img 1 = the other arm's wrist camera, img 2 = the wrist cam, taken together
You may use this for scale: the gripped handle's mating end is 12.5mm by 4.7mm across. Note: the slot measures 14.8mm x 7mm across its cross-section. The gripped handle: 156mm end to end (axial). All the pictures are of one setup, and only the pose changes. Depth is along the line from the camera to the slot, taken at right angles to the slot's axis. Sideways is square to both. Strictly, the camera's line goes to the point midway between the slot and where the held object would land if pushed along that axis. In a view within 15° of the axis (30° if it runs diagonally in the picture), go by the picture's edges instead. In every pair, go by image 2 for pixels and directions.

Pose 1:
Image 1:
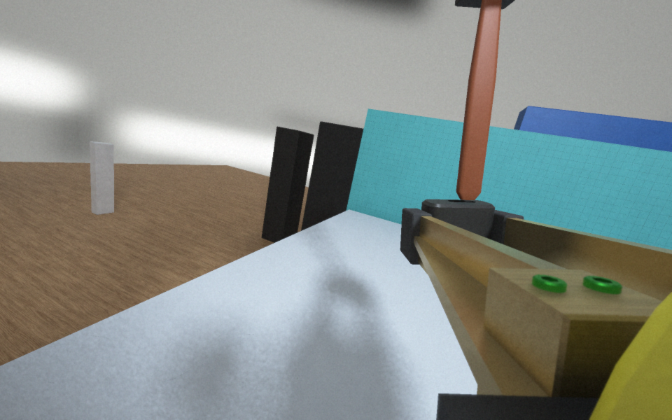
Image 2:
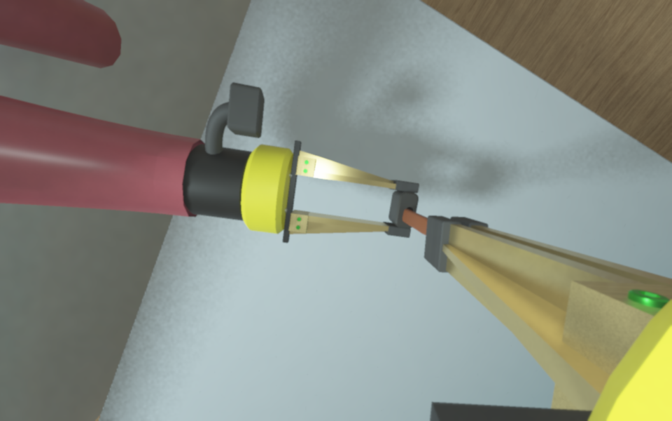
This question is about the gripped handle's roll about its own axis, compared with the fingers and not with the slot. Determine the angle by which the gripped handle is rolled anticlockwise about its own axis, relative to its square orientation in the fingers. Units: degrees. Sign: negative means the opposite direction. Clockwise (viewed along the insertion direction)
-8
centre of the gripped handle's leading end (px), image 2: (404, 214)
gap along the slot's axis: 1.7 mm

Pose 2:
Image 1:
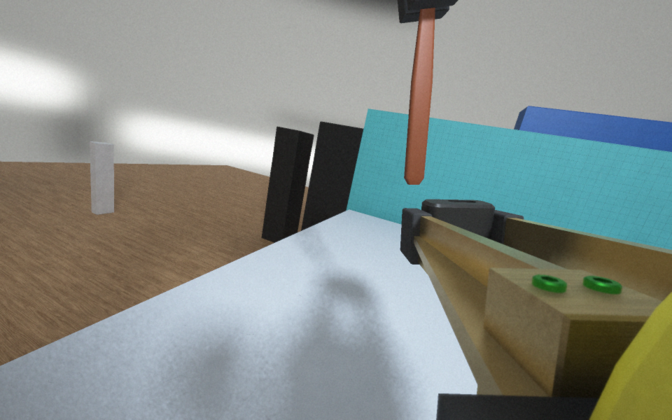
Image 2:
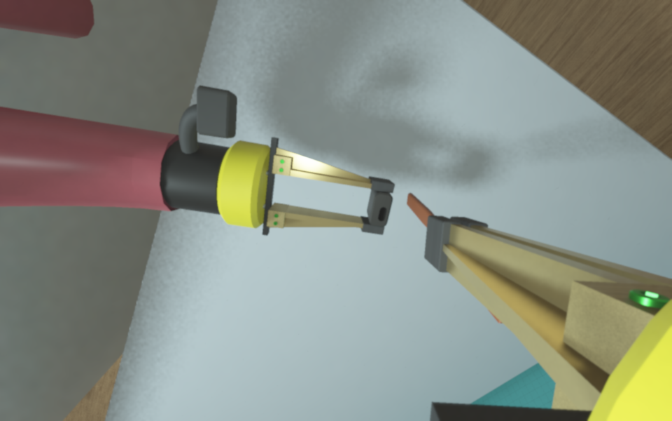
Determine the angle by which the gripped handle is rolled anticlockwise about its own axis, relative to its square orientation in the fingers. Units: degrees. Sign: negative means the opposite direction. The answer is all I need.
0
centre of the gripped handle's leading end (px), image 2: (408, 198)
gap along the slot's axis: 6.8 mm

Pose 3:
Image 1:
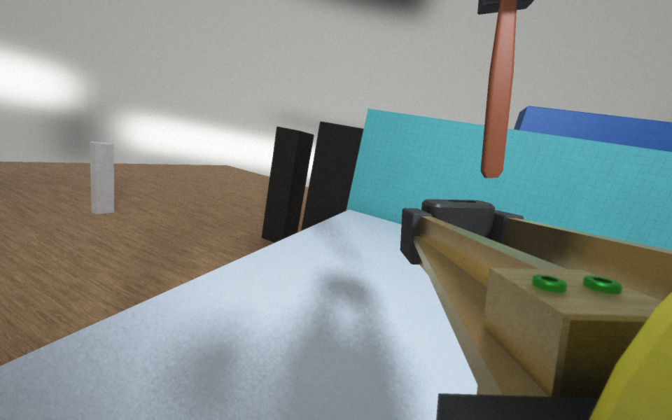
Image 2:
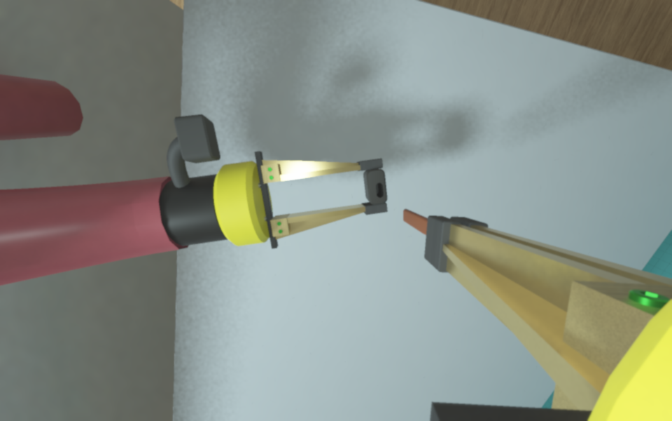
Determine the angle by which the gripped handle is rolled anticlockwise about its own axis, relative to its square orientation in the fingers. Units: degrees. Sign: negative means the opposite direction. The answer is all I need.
+4
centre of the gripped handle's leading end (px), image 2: (404, 214)
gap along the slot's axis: 11.7 mm

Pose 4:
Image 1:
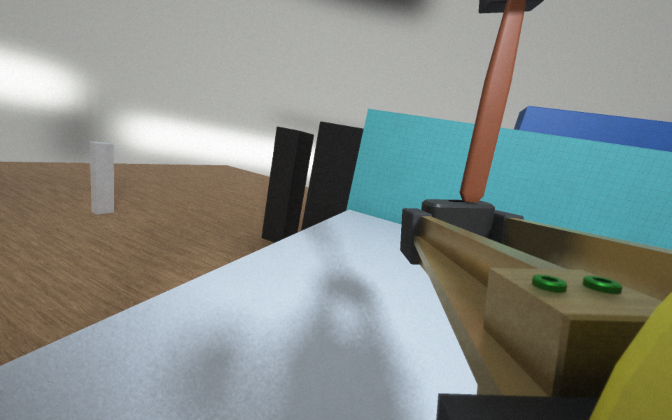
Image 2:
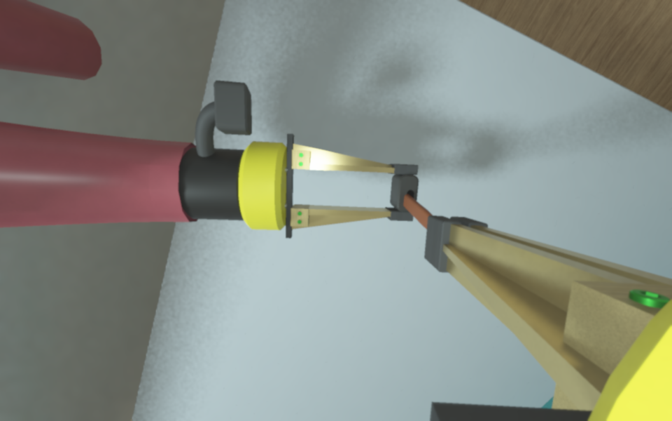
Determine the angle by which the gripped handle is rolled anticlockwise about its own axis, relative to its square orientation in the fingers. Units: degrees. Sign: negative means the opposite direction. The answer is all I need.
0
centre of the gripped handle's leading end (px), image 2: (405, 199)
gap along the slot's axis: 0.6 mm

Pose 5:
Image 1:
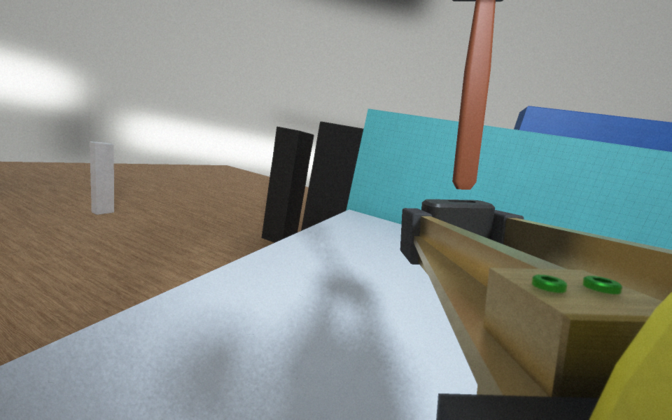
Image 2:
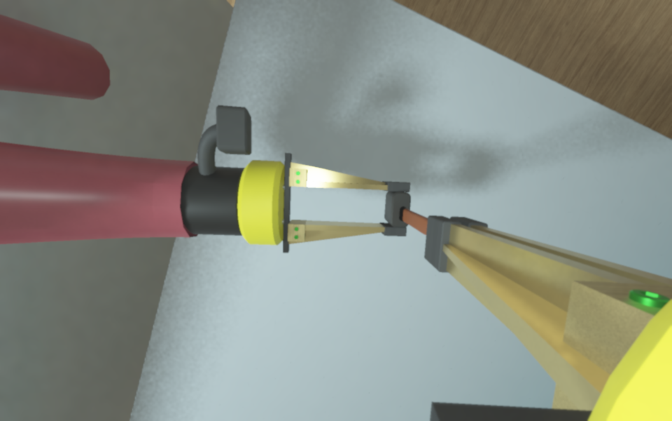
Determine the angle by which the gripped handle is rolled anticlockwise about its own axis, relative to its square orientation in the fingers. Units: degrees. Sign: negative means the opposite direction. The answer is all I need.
0
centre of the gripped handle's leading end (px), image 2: (404, 214)
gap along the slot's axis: 6.7 mm
